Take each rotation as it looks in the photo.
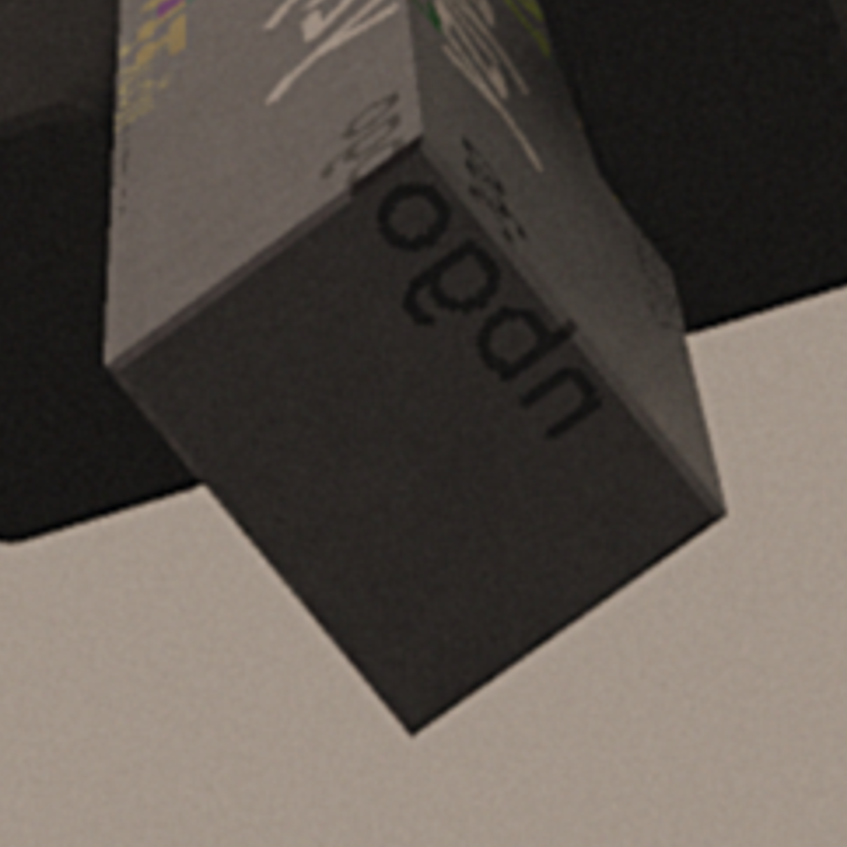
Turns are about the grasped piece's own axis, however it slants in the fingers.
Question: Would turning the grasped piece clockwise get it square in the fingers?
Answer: Yes
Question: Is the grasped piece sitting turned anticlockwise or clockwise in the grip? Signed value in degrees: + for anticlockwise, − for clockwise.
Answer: 17
